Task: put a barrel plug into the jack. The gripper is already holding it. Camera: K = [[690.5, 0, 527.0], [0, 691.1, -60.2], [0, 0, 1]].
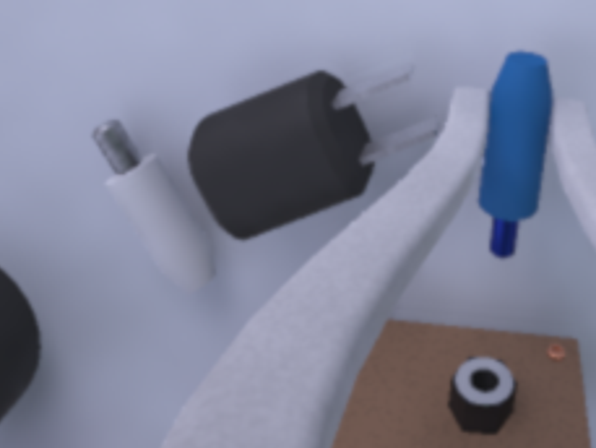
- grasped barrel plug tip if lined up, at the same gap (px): [498, 279]
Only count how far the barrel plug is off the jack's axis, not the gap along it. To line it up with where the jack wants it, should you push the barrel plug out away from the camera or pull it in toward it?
Pull in
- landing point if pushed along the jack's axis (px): [488, 348]
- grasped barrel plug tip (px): [501, 252]
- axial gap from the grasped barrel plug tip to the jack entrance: 22 mm
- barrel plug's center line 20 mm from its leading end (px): [513, 161]
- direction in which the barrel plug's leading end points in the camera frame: [-0.12, 0.98, 0.17]
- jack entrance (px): [484, 380]
